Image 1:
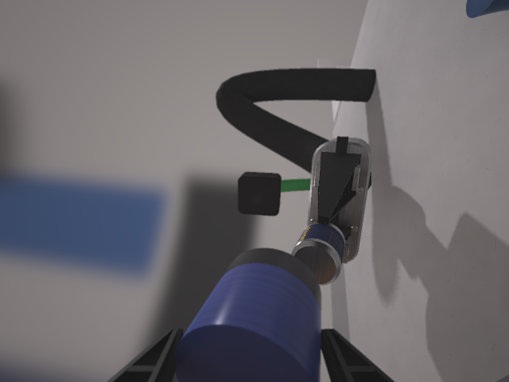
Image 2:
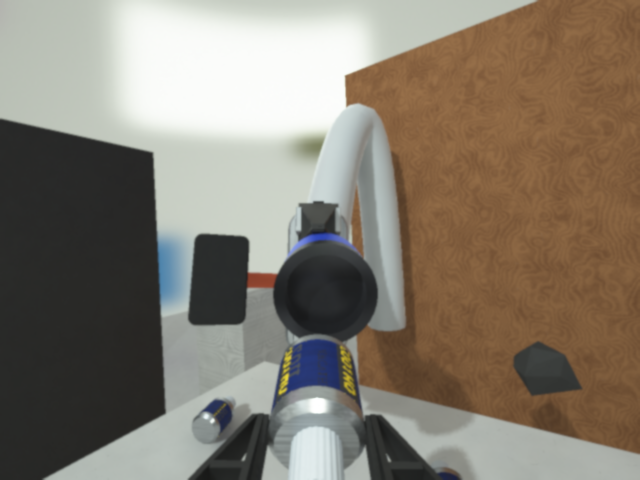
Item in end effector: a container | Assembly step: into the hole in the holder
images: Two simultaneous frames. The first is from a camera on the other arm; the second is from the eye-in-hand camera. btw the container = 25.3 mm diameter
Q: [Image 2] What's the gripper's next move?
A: Tilt the container's back end 9° to the near side, pivoting on its leading end. Shift the container 3.8 mm right and 17.2 mm to the near side. Then guide it straight in.
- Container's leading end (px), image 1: (313, 265)
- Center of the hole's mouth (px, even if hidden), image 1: (271, 291)
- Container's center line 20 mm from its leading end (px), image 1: (320, 247)
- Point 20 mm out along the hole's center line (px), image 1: (279, 266)
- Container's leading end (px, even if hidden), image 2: (317, 362)
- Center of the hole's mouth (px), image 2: (325, 295)
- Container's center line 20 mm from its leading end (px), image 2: (317, 410)
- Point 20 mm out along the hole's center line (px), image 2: (327, 313)
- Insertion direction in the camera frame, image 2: [-0.01, -0.13, 0.99]
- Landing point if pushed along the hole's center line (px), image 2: (317, 335)
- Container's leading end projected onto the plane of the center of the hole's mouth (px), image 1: (311, 293)
